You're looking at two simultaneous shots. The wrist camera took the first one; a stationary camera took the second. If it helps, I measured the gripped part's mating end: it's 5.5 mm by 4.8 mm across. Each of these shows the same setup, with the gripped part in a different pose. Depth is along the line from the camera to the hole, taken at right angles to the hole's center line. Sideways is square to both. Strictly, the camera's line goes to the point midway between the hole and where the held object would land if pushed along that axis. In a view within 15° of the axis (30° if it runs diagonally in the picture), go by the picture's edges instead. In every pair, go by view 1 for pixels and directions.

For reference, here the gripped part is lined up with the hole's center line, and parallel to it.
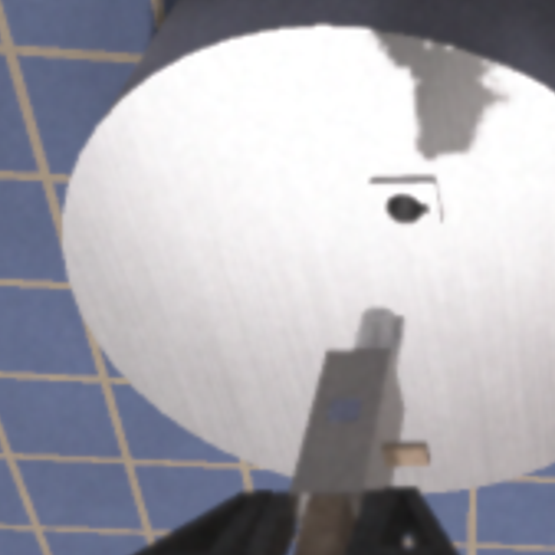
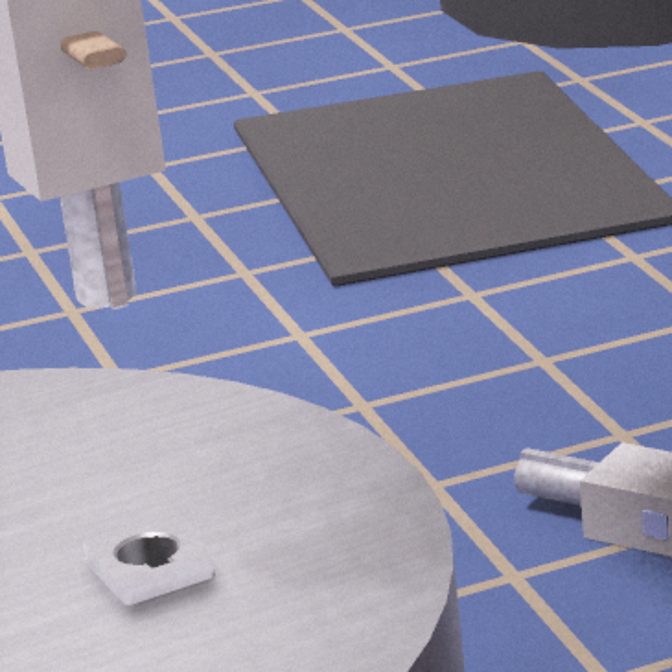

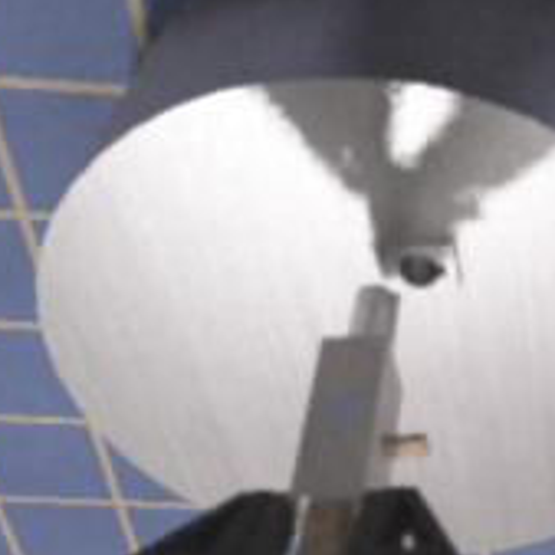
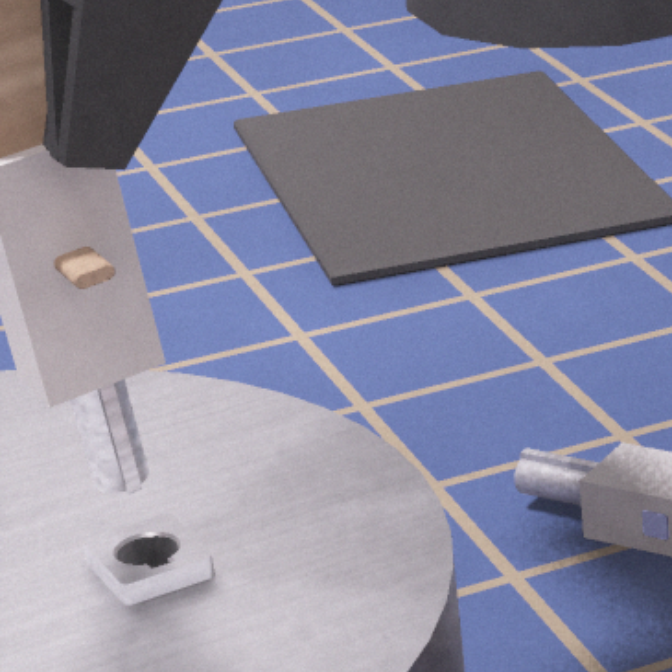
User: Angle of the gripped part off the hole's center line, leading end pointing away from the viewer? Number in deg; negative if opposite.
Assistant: -5
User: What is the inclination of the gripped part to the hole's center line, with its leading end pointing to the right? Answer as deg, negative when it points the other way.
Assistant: -1

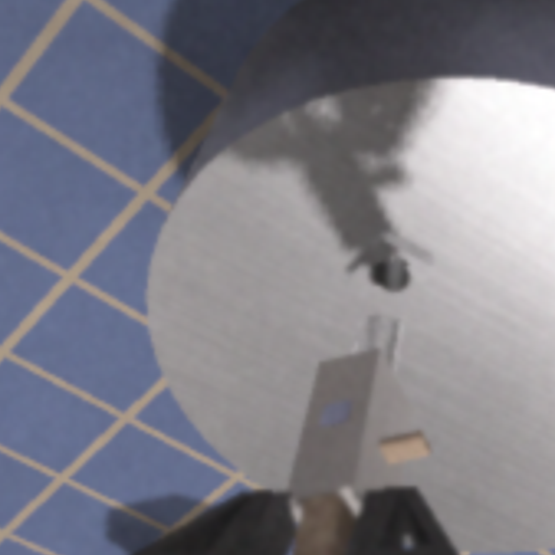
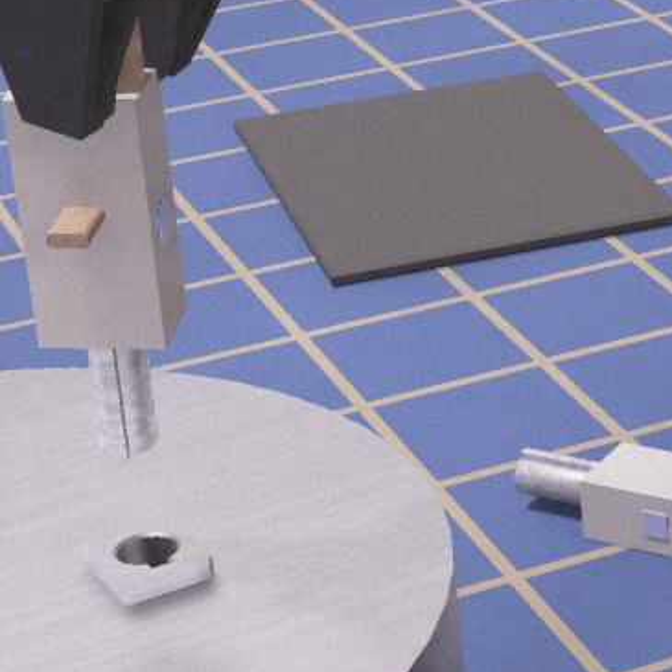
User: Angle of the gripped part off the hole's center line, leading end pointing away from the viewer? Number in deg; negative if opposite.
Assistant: 3
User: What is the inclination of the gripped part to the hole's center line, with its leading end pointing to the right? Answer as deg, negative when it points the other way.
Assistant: -1

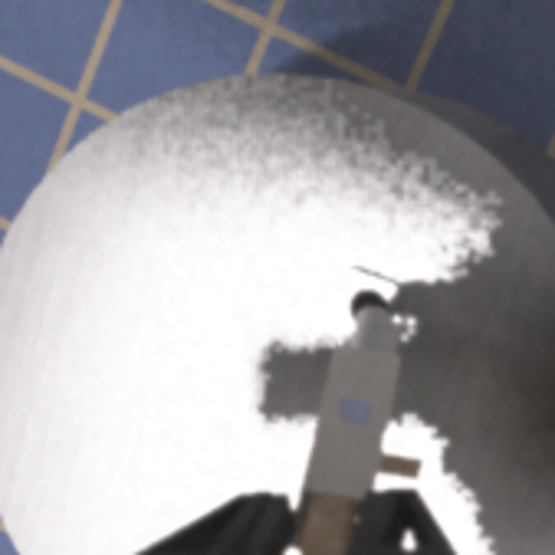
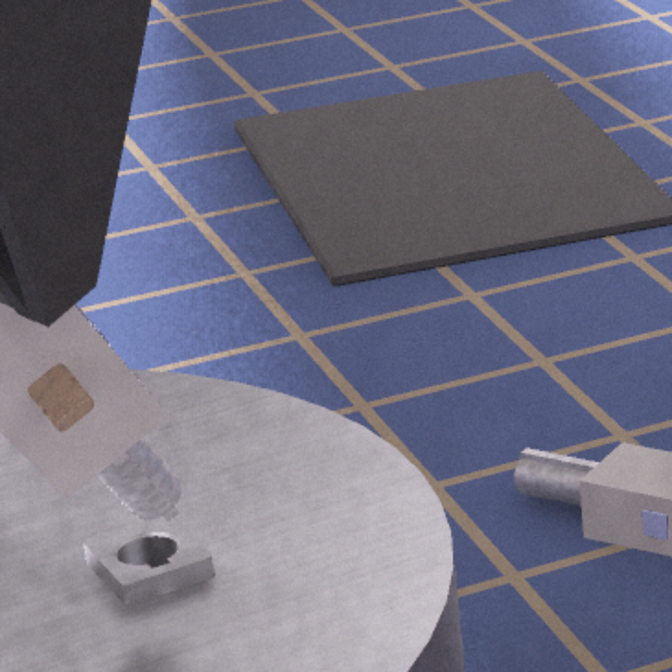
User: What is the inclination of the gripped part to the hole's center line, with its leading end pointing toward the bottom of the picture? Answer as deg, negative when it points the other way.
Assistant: -32

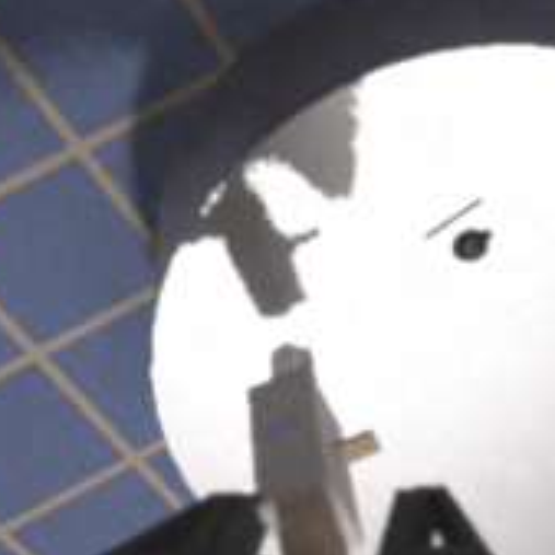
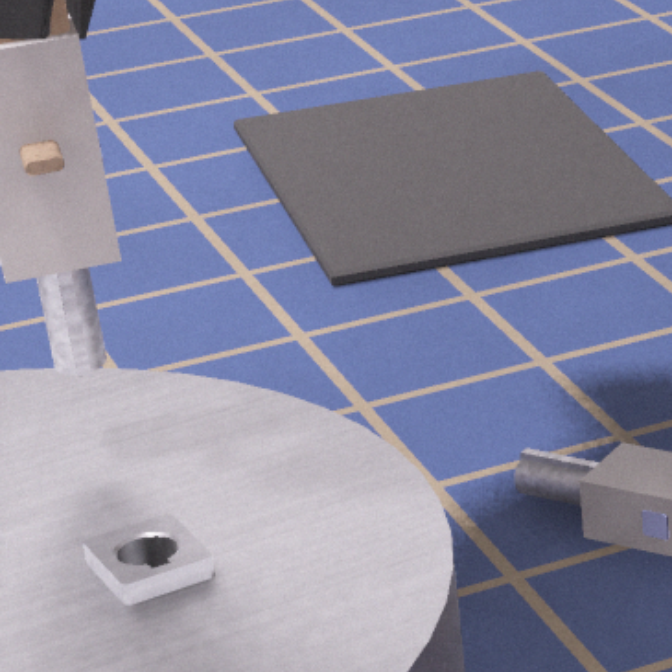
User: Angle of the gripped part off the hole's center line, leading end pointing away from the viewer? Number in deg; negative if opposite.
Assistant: -2
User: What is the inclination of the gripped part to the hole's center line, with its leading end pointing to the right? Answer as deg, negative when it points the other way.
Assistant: 1

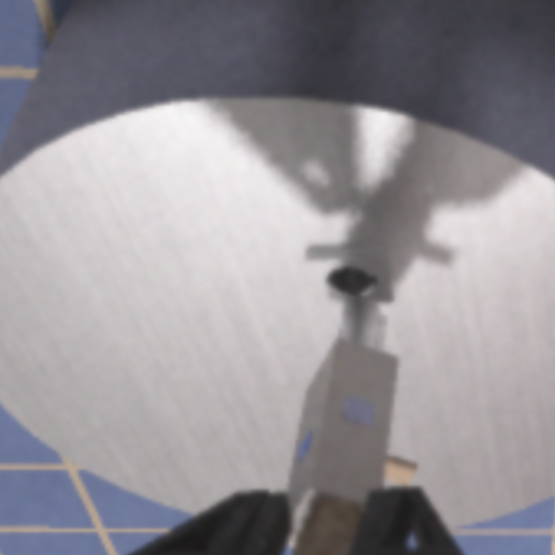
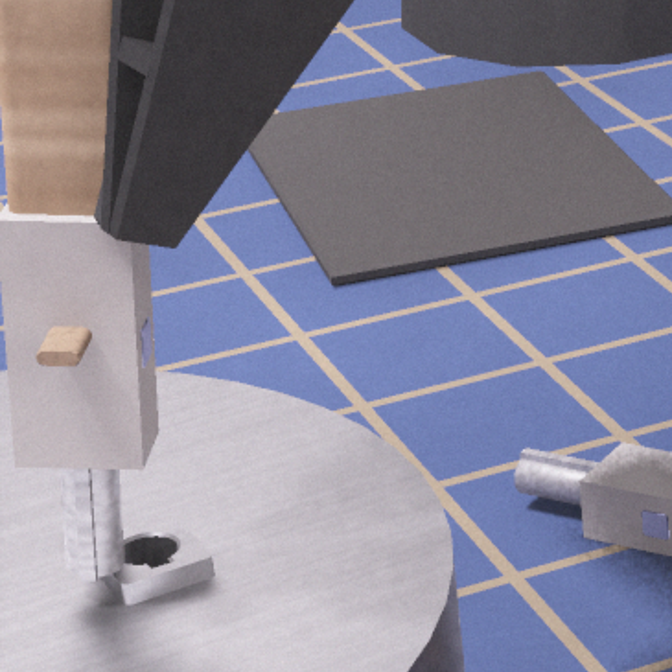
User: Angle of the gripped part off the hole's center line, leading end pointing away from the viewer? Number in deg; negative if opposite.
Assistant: 5
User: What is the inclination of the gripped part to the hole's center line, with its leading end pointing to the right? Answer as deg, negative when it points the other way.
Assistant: 1
